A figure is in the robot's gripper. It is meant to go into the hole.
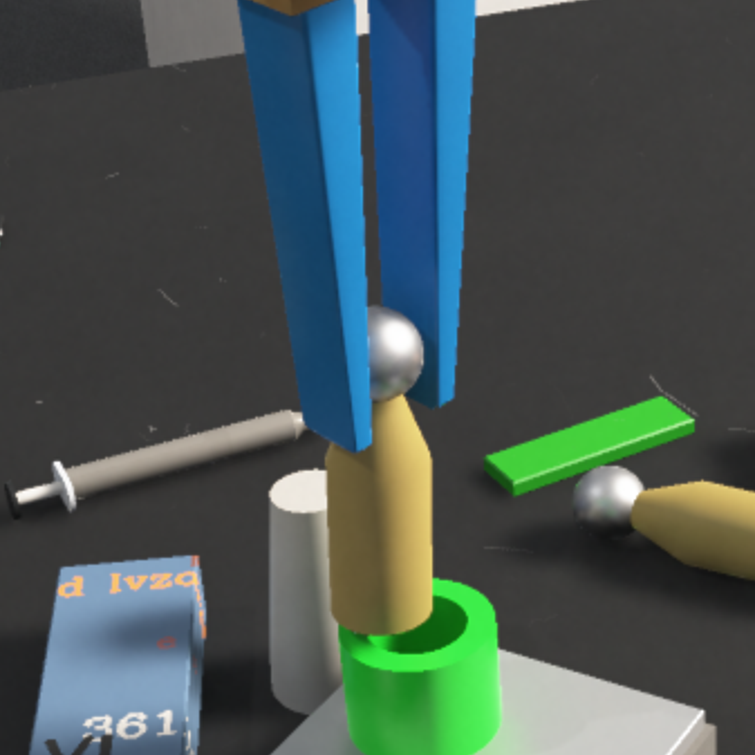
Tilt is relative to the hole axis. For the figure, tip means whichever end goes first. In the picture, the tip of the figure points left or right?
left
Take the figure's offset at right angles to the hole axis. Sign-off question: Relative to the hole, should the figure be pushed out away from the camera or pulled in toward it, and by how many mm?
In toward the camera, 3 mm
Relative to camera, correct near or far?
Near
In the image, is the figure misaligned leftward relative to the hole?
Yes
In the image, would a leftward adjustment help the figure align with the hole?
No
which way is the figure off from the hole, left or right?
left
